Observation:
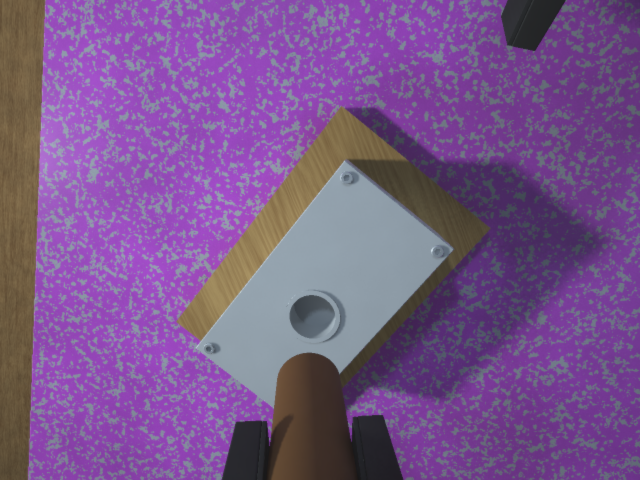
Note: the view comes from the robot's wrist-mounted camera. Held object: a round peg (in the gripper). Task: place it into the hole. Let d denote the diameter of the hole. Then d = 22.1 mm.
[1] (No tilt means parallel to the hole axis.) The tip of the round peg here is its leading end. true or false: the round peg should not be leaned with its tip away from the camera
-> true
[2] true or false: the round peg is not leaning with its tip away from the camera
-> false
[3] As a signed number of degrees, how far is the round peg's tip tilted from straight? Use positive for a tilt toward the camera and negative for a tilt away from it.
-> -2°
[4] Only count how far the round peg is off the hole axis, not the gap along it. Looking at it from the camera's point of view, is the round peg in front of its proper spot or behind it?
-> front
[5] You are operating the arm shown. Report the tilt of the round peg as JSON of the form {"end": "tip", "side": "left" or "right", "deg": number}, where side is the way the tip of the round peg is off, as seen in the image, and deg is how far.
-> {"end": "tip", "side": "left", "deg": 7}
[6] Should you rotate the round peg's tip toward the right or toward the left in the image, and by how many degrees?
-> Toward the right, 7°
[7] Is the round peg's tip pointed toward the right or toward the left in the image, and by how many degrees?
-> Toward the left, 7°
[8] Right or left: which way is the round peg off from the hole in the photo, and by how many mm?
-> Right, 5 mm
